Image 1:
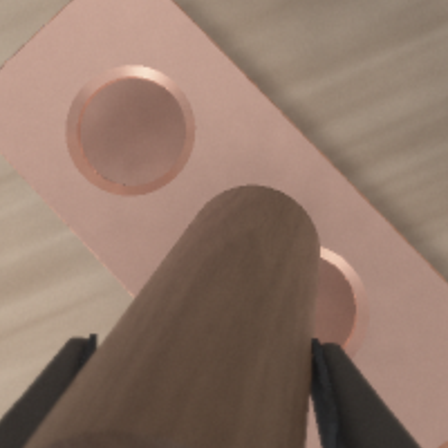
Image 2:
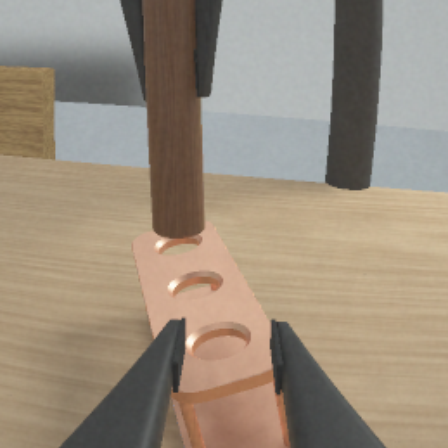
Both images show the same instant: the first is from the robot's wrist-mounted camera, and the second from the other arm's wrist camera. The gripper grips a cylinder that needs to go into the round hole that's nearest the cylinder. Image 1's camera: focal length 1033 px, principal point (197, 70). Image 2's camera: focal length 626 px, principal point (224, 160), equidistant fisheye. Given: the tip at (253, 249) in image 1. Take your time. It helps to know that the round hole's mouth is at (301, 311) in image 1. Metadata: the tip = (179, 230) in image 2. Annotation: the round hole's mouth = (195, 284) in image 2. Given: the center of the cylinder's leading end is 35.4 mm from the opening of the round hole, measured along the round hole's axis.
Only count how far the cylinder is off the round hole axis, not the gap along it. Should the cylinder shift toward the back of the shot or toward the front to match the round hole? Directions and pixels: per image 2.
Toward the back
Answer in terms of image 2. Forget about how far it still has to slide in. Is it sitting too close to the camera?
Yes
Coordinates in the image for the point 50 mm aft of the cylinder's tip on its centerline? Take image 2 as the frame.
(174, 110)
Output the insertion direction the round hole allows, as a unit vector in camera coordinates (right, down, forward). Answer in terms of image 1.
[0.05, 0.12, 0.99]
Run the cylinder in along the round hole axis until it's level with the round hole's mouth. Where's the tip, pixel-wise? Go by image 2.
(195, 303)
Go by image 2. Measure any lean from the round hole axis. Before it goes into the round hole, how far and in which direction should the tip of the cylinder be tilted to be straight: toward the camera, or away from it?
4.1° away from the camera
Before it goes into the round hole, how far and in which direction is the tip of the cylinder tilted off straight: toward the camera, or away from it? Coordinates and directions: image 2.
4.1° toward the camera
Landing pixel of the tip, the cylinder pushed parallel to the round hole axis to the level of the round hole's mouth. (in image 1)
(253, 239)
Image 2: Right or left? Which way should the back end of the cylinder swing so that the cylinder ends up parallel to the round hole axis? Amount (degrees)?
left, 9.7 degrees
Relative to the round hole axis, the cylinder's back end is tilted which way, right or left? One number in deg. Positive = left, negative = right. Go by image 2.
-9.7
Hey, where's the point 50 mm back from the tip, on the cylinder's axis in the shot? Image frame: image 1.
(218, 345)
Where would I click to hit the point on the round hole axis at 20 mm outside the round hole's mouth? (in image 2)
(186, 246)
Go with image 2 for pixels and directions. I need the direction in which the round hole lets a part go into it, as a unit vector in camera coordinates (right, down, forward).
[0.18, 0.93, 0.31]
